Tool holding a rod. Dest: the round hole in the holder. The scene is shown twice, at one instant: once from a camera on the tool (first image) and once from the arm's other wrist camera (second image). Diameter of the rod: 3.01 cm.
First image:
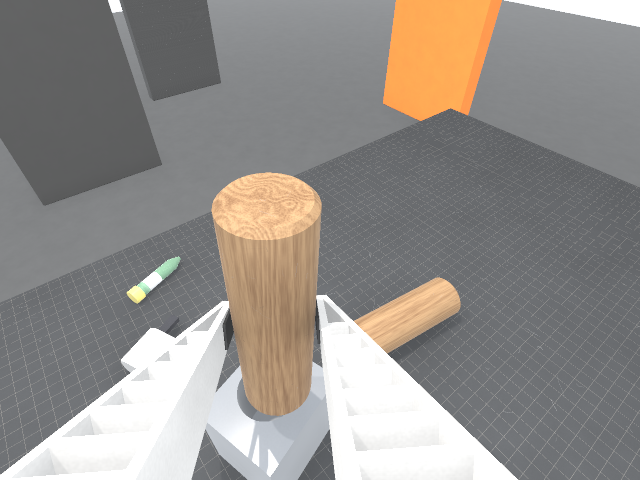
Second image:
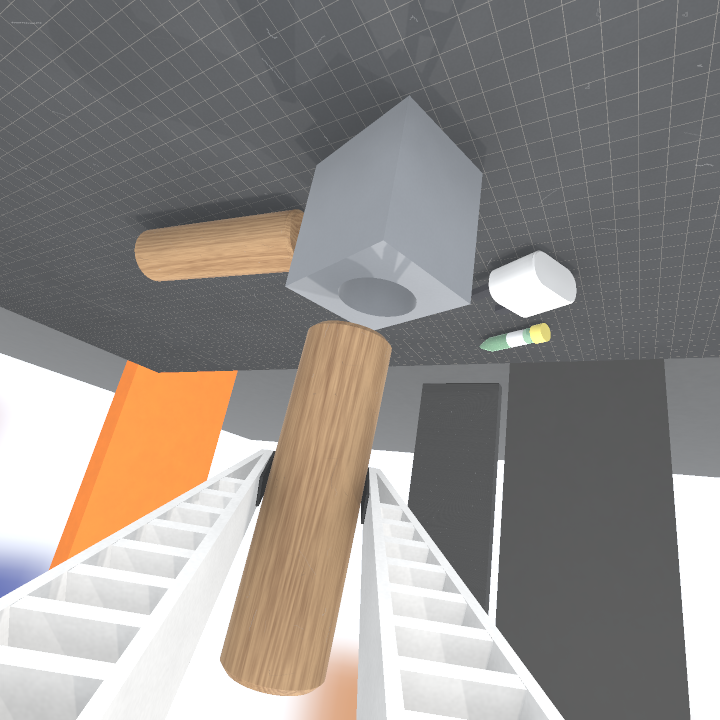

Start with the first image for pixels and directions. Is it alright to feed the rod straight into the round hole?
Not yet. Tilt the rod's rear end 3 degrees left, pivoting on its leading end. Shift the rod 5.6 mm left and 7.8 mm farther from the camera. Then slide it straight in.
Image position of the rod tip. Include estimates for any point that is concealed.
(278, 384)
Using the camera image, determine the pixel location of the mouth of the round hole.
(267, 390)
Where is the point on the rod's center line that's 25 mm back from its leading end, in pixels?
(276, 354)
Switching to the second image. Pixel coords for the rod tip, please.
(350, 336)
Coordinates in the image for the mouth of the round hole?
(377, 298)
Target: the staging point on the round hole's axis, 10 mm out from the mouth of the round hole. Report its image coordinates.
(372, 322)
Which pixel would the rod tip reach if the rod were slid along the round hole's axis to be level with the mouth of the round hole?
(360, 287)
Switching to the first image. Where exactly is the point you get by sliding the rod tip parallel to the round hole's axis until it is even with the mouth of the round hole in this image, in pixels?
(281, 402)
